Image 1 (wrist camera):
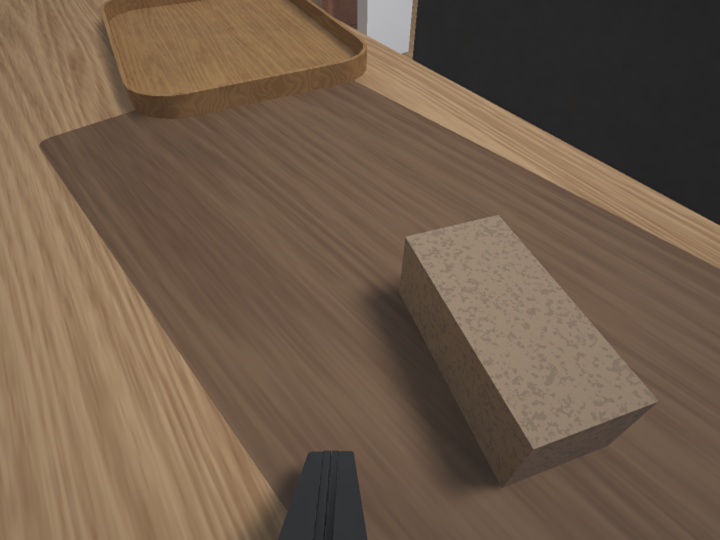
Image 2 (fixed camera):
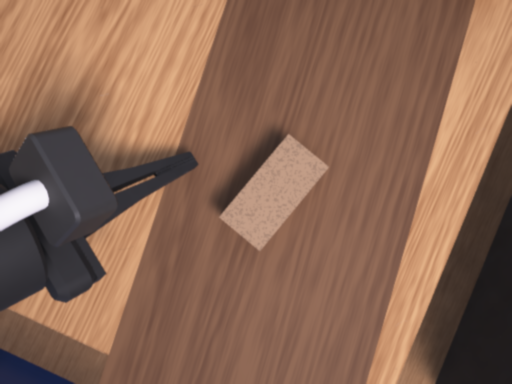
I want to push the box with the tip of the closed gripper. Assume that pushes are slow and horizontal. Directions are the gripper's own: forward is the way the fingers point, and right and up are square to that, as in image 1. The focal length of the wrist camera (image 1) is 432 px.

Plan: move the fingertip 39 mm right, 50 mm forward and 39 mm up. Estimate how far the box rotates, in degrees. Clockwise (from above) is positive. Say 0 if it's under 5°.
14
